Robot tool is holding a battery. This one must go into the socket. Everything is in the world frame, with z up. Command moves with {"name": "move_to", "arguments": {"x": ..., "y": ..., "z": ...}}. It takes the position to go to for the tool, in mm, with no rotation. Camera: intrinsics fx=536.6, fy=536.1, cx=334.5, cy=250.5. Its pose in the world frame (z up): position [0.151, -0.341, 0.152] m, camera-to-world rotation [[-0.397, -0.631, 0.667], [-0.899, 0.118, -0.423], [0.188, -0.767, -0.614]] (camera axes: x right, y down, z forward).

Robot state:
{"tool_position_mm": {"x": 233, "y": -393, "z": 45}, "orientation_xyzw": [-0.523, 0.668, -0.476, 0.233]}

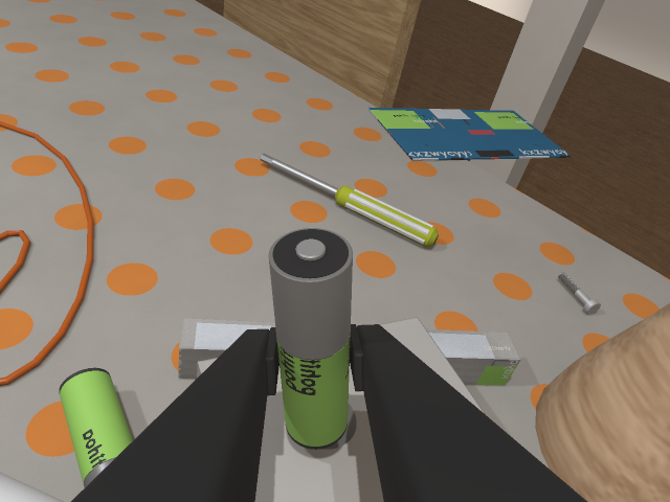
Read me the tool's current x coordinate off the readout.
233 mm
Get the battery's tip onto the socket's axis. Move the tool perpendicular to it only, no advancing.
{"name": "move_to", "arguments": {"x": 237, "y": -399, "z": 45}}
